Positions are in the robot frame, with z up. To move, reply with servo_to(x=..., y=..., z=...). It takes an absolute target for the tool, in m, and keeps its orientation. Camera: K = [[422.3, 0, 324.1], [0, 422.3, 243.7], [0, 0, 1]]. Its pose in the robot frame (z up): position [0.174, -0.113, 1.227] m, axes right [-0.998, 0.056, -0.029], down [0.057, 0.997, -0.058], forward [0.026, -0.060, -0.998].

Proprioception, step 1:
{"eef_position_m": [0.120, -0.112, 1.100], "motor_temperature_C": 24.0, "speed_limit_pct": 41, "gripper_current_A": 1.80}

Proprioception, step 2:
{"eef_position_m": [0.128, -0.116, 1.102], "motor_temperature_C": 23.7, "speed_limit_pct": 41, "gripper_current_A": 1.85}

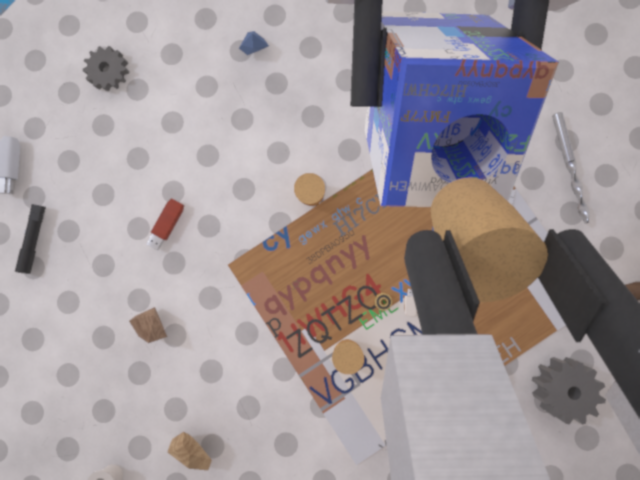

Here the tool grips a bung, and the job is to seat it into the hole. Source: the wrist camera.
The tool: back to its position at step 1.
servo_to(x=0.120, y=-0.112, z=1.100)
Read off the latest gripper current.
1.85 A
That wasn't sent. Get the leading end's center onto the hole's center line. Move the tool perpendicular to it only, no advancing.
servo_to(x=0.124, y=-0.126, z=1.111)
